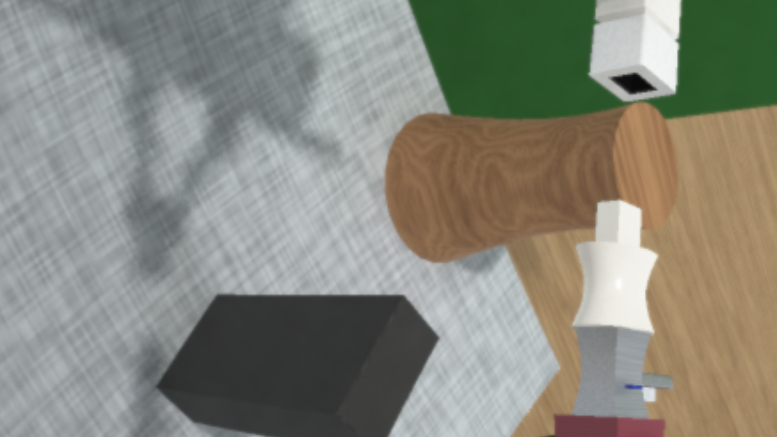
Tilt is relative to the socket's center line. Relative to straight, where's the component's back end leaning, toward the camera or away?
It's leaning away from the camera.
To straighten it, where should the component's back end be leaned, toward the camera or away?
It should be leaned toward the camera.
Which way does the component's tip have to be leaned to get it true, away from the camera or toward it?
Away
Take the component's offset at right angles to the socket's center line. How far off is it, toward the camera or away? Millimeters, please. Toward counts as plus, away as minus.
-7.4 mm
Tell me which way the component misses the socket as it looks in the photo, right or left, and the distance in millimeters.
Left, 0.9 millimeters
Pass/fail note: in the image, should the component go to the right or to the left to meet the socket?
To the right
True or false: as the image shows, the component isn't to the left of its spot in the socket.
False
